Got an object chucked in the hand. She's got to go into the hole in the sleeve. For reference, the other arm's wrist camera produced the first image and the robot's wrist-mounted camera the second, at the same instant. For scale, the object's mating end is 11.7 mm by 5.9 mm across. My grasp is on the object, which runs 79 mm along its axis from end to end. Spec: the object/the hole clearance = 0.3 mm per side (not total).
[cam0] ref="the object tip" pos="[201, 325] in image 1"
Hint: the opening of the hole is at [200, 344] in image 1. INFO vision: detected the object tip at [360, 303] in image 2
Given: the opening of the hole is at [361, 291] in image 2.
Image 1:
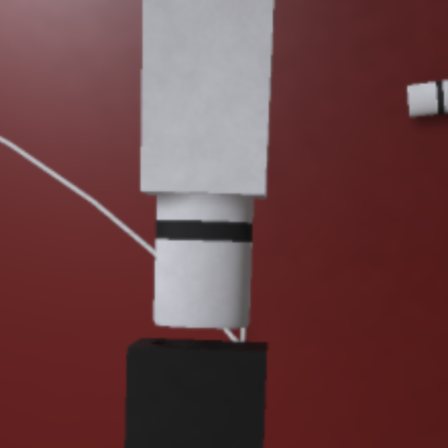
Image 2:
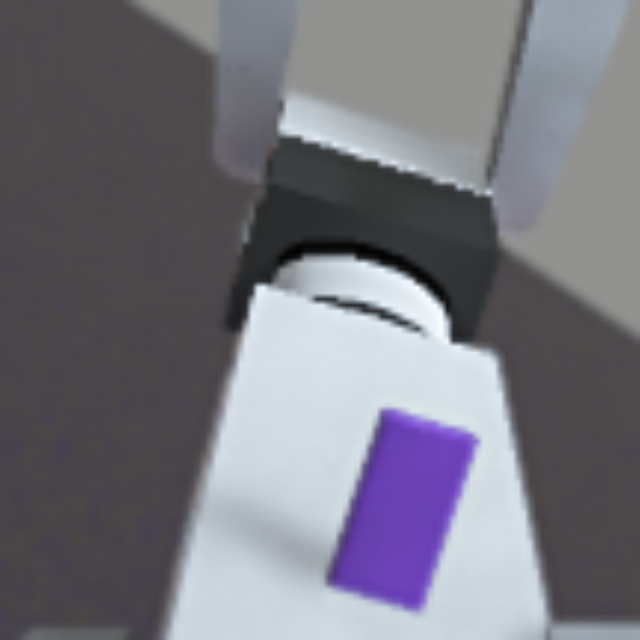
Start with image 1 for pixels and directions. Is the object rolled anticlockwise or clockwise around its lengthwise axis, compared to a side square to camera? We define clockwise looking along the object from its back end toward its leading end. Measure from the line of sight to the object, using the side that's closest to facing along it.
clockwise
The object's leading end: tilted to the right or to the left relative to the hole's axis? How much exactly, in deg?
0 deg
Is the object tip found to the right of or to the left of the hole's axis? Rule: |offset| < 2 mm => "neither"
neither
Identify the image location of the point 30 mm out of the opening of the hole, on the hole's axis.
[208, 93]
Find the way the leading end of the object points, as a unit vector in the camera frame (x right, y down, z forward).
[-0.03, 1.00, 0.06]
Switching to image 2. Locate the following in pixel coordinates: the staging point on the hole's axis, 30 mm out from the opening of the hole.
[355, 443]
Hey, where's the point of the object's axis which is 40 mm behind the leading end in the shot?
[351, 532]
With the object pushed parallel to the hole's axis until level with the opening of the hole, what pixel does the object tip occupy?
[361, 294]
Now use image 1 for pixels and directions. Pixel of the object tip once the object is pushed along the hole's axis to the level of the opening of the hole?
[200, 344]
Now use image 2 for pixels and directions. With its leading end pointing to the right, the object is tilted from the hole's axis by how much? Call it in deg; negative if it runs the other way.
0
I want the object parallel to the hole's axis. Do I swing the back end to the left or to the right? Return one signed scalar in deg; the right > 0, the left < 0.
0
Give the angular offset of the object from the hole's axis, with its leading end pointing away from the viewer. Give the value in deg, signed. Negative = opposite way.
0
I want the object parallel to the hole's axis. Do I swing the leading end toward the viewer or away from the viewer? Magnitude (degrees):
0 deg
